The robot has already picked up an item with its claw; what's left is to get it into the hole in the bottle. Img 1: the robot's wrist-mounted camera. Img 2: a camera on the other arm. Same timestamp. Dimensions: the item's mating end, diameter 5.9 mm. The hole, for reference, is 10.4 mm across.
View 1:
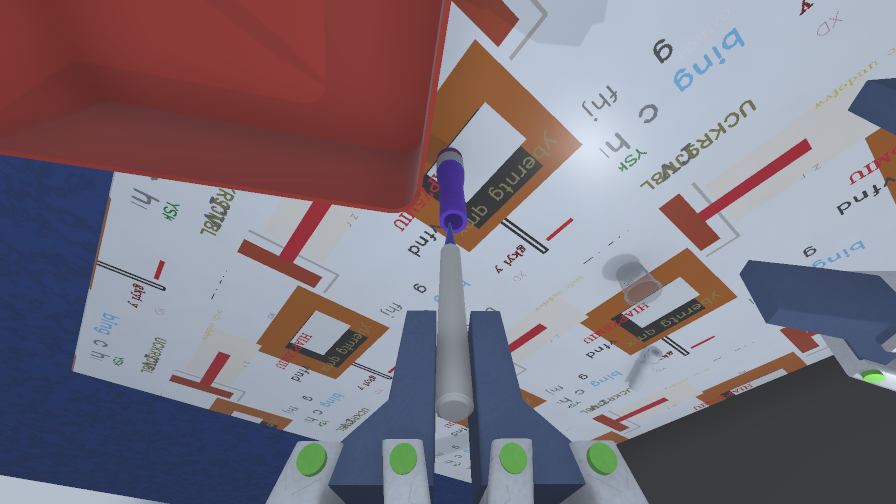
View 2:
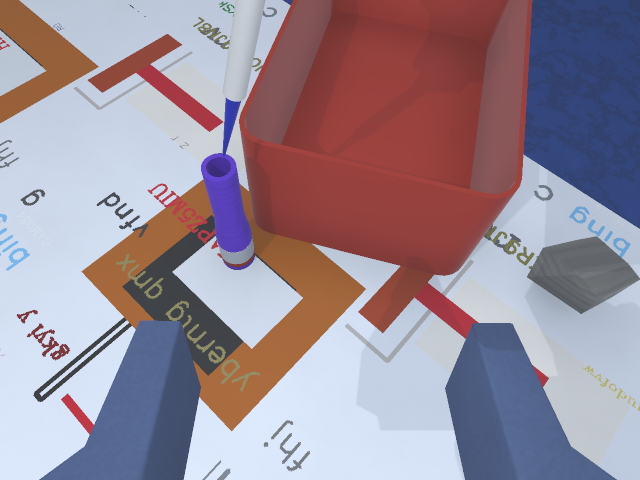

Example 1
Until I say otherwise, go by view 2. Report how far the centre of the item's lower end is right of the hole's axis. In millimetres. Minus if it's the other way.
+3.1
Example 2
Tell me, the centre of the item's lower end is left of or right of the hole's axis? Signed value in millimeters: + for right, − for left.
+3.1
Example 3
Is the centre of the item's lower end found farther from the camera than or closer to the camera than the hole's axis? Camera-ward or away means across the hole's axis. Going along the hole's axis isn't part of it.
Farther
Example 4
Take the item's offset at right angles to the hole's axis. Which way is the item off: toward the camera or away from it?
Away from the camera, 1.1 mm.
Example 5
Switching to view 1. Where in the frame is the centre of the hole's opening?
(453, 221)
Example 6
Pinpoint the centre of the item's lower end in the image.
(449, 223)
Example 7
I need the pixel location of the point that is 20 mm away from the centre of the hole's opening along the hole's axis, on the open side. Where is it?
(454, 244)
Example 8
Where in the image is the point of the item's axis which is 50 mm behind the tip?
(450, 269)
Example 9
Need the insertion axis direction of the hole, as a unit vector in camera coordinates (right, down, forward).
[-0.02, -0.61, 0.79]
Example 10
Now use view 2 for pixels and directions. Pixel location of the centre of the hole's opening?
(218, 166)
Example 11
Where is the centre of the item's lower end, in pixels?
(223, 155)
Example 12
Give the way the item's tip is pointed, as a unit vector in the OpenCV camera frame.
[-0.28, 0.46, 0.84]
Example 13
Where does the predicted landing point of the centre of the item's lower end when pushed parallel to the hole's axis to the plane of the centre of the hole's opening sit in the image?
(225, 163)
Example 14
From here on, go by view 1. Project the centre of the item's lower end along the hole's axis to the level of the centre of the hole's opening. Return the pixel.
(449, 217)
